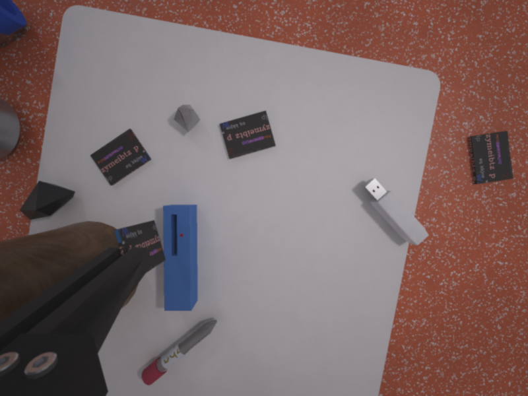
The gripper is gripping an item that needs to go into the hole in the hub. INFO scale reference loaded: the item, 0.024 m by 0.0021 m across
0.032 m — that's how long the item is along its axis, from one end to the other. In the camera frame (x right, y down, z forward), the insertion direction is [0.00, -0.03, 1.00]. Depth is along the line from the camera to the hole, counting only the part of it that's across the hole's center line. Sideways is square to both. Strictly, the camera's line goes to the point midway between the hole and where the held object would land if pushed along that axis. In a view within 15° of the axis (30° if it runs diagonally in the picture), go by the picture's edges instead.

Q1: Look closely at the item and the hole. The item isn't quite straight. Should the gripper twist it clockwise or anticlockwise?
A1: clockwise
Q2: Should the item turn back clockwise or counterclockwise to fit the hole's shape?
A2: clockwise
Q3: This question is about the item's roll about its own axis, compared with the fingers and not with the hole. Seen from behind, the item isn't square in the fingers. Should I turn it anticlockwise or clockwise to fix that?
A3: clockwise
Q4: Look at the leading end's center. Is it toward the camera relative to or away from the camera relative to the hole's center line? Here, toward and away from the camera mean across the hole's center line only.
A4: Away
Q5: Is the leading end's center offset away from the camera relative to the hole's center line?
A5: Yes
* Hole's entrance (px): (174, 235)
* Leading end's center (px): (158, 240)
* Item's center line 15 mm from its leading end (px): (144, 246)
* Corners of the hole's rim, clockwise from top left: (171, 214), (176, 214), (177, 255), (171, 255)
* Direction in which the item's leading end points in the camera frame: [0.02, -0.03, 1.00]
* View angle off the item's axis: 28 deg
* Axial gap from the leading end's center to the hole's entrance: 8.7 mm
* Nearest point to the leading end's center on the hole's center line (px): (168, 238)
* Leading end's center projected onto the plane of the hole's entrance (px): (165, 237)
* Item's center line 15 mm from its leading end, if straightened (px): (145, 246)
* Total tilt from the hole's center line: 1 deg
